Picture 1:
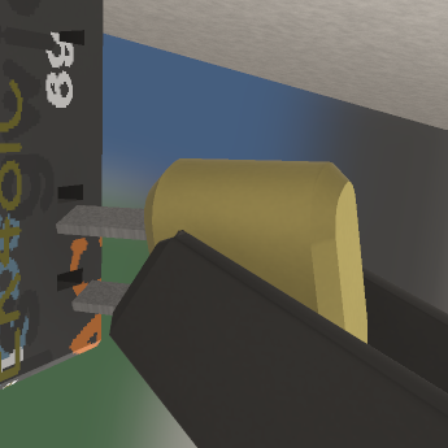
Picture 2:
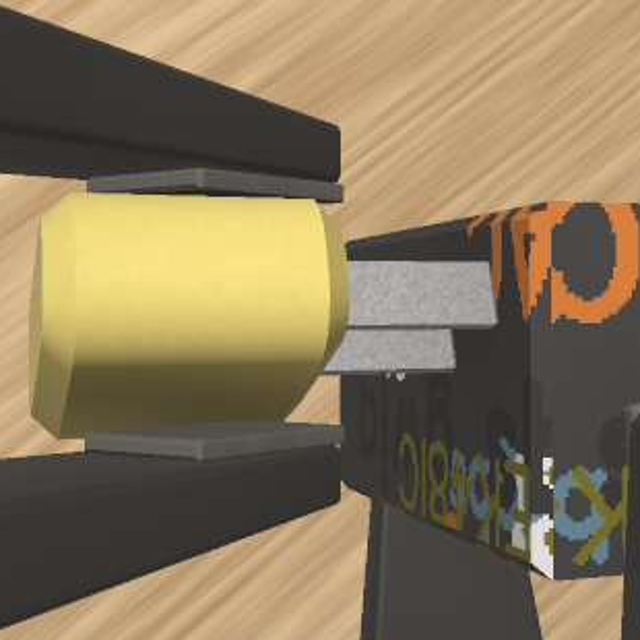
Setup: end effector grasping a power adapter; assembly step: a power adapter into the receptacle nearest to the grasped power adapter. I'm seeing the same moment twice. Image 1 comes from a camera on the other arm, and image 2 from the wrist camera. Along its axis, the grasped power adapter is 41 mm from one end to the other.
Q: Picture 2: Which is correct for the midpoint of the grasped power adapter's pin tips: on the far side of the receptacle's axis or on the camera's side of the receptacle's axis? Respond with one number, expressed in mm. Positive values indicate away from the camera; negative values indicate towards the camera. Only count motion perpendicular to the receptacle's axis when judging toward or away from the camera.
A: -3.1

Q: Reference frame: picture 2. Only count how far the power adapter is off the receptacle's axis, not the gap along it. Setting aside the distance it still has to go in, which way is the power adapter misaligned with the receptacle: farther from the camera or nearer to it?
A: Nearer

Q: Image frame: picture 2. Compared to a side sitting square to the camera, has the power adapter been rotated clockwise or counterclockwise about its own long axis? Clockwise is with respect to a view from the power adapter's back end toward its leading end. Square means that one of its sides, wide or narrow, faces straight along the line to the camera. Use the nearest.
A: Counterclockwise

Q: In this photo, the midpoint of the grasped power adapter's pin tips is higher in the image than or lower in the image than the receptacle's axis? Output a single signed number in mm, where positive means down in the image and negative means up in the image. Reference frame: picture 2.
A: -0.3

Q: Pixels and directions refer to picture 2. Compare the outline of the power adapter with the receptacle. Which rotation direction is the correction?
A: Clockwise

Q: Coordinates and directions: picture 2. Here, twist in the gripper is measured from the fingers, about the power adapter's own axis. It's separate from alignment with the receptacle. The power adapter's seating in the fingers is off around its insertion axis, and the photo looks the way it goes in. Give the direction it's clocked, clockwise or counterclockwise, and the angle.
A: counterclockwise, 21°

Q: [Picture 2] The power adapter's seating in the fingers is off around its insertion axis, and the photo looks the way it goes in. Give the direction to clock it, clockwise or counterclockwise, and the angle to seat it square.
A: clockwise, 21°
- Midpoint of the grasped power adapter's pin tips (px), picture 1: [73, 257]
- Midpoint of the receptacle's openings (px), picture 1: [70, 236]
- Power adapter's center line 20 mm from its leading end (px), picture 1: [197, 268]
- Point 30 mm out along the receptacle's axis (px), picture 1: [264, 251]
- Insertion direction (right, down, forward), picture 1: [-0.88, 0.01, 0.48]
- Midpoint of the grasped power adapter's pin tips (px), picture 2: [471, 319]
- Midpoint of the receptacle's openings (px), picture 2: [464, 321]
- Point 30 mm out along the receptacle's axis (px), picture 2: [163, 324]
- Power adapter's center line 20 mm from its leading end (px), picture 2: [272, 321]
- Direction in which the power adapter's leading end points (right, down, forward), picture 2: [0.92, 0.01, 0.38]
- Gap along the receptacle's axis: 0.3 mm
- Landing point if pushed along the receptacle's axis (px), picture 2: [475, 319]
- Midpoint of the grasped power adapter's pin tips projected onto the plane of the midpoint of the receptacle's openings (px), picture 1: [71, 257]

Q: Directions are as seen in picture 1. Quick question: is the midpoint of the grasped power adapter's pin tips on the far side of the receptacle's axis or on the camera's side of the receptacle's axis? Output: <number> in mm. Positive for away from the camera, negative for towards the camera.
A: 0.8

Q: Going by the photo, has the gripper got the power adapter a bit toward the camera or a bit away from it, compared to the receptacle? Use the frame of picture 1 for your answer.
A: A bit away from the camera, 0.8 mm.
